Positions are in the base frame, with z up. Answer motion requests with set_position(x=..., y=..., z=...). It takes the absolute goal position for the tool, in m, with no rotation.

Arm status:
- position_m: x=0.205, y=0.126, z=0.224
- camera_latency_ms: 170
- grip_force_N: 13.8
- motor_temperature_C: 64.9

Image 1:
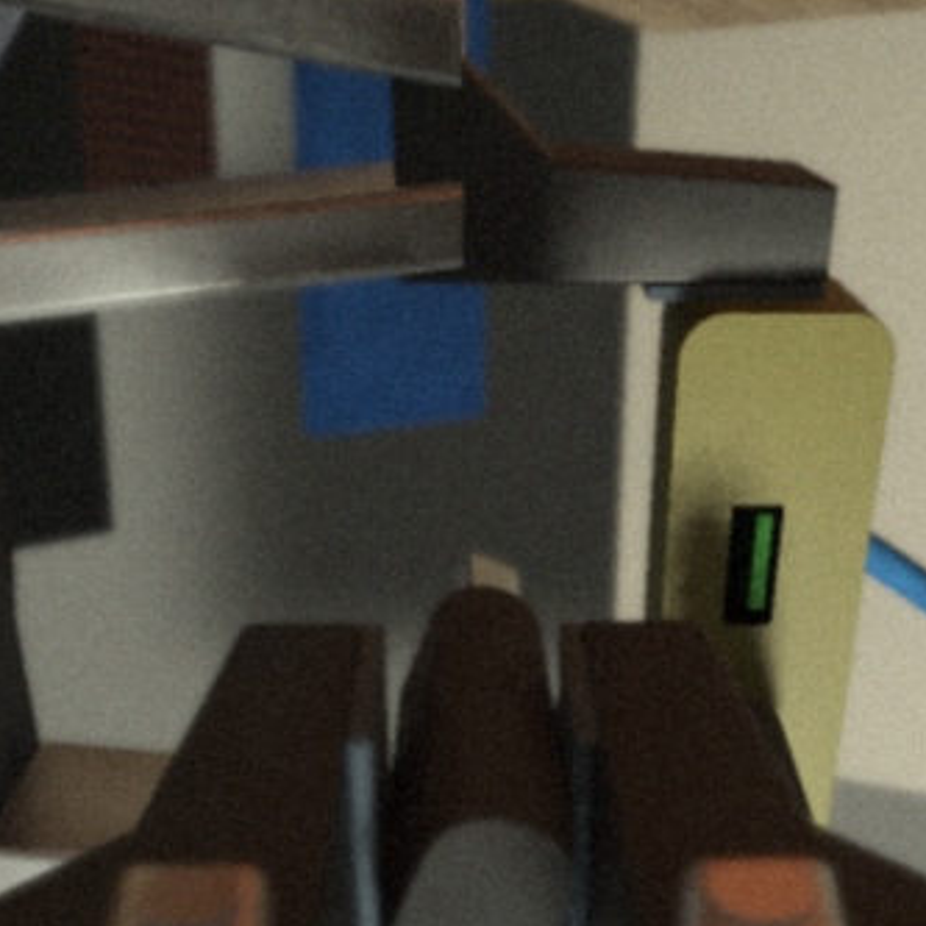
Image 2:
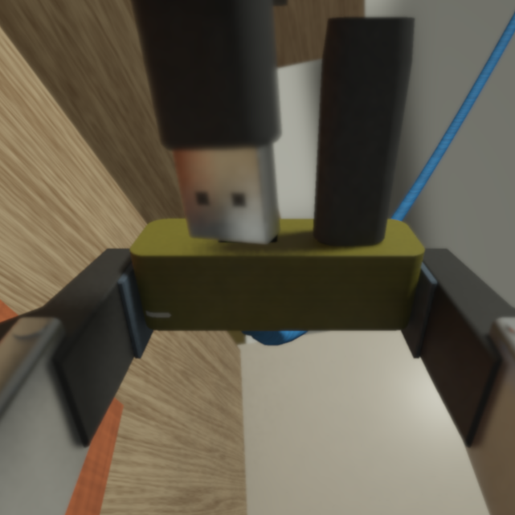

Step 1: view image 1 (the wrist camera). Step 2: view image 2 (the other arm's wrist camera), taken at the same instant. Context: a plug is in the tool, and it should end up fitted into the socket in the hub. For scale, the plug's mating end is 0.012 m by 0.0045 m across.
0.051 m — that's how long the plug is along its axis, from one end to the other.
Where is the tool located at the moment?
x=0.205, y=0.126, z=0.224

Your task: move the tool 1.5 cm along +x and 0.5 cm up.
set_position(x=0.220, y=0.126, z=0.229)
